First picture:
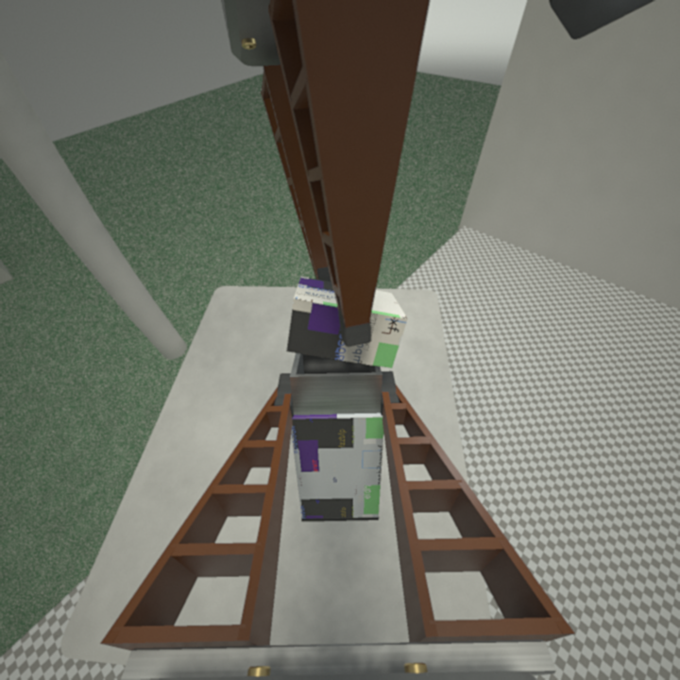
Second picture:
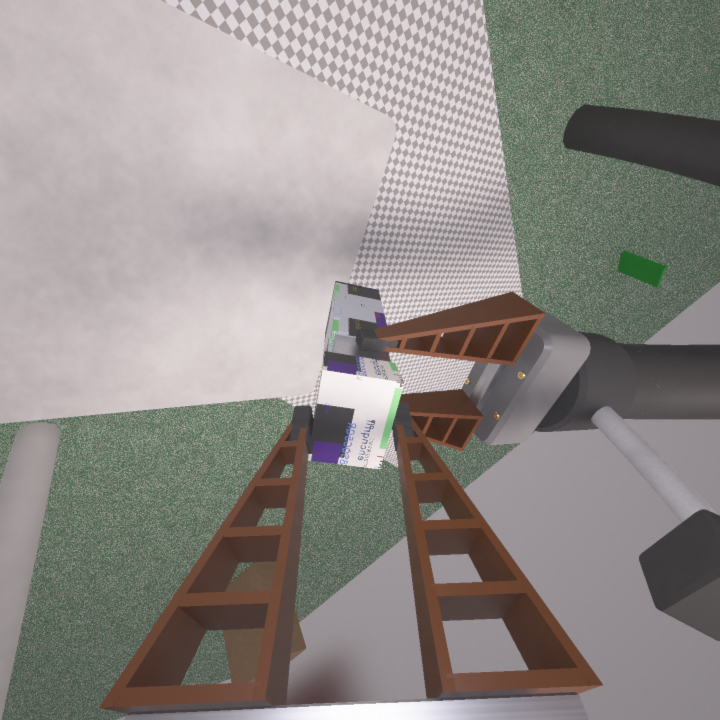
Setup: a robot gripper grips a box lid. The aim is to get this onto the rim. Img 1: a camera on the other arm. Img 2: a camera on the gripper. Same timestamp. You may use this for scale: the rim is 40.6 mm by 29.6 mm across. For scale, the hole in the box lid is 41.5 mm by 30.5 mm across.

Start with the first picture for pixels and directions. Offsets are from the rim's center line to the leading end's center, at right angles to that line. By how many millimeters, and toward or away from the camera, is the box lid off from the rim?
2 mm away from the camera.
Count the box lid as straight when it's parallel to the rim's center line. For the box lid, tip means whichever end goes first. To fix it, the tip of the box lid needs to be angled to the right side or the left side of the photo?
It needs to be angled to the right side.
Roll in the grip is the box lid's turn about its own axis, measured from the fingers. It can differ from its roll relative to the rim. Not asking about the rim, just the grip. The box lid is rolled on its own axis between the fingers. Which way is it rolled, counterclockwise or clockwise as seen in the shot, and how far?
Clockwise, 12.5°
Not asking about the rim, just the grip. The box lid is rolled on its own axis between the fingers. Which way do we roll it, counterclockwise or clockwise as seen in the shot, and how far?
Counterclockwise, 12.5°
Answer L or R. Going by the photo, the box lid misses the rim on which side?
R
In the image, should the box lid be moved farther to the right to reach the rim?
No
